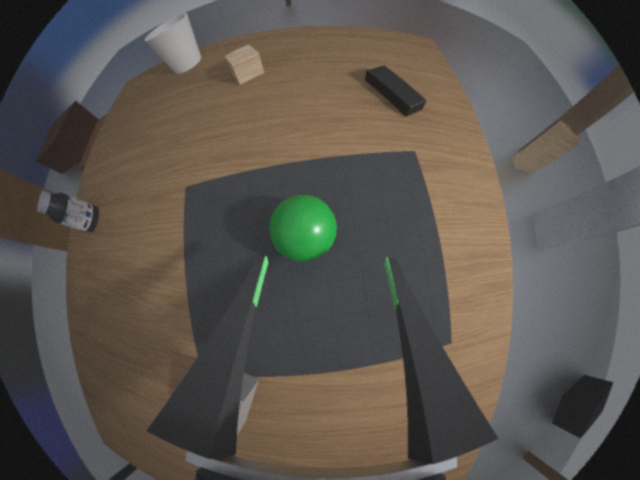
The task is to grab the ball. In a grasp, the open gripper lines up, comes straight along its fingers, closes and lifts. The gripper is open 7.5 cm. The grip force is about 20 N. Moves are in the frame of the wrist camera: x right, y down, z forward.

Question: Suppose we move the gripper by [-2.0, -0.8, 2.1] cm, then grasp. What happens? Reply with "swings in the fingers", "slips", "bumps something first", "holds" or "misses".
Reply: slips

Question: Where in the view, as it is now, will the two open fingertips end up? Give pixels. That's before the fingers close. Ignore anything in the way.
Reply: [248, 245] and [349, 247]

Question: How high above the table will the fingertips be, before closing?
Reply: 4.3 cm

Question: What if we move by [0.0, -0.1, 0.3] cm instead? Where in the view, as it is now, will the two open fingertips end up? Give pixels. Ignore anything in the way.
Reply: [268, 257] and [384, 258]

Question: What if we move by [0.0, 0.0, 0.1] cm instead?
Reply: [267, 259] and [385, 260]
